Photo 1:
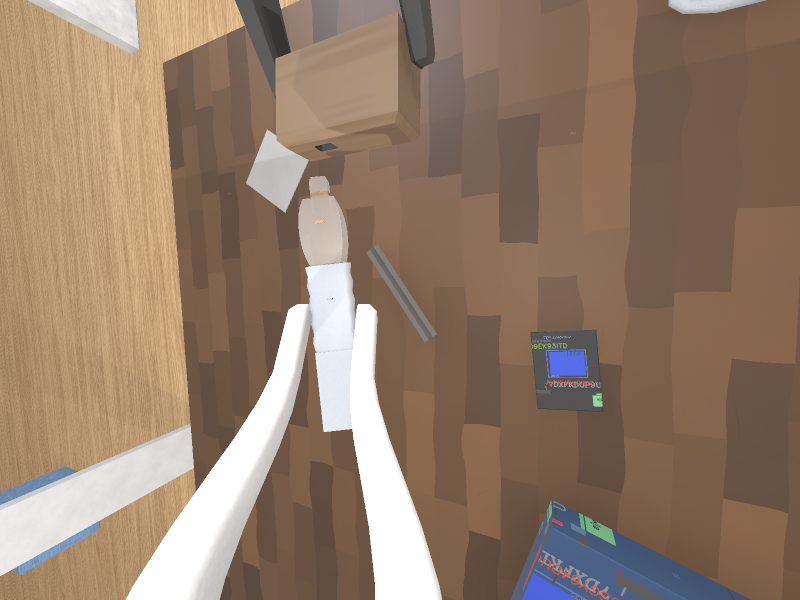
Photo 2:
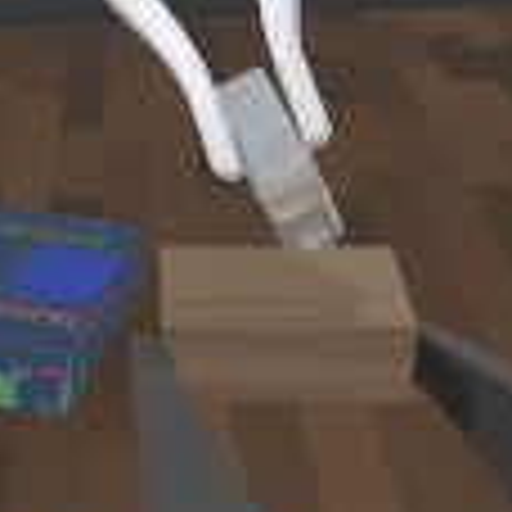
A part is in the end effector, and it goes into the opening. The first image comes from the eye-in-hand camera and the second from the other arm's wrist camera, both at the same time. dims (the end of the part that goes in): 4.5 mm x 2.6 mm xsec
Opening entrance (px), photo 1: (326,147)
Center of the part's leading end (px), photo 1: (318,177)
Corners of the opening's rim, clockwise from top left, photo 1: (313,146), (330,142), (338,148), (321,151)
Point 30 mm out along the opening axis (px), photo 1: (327,271)
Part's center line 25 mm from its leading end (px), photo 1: (329,278)
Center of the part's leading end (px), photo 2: (320,249)
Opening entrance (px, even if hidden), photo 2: (309,272)
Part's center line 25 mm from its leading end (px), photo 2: (282,172)
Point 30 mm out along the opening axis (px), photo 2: (286,175)
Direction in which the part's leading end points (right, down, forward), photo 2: [-0.01, 0.49, -0.87]
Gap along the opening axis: 0.69 cm
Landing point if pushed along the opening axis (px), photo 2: (327,274)
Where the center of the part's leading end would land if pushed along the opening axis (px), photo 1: (318,149)

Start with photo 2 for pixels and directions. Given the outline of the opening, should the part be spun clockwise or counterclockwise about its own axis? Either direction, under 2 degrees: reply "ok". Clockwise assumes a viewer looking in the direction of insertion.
Counterclockwise

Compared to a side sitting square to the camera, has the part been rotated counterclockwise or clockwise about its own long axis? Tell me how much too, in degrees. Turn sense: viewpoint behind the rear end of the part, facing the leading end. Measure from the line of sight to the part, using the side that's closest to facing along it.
Can't tell exactly from this view: probably between 13.0 degrees clockwise and 28.0 degrees counterclockwise. A closer look or another angle would help.

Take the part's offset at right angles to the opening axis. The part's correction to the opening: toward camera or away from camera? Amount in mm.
Toward camera, 1.0 mm.

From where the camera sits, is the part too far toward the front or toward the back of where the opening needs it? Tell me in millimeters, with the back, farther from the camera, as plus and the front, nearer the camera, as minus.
+1.0 mm

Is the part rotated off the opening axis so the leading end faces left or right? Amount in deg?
6.8 degrees right

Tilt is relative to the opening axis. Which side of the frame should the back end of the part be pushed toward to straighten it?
Right

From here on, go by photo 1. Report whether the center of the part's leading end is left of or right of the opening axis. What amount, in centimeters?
0.18 cm left

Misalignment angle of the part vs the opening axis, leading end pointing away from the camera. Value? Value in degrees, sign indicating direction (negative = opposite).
4.2

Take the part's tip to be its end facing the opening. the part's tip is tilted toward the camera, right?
no
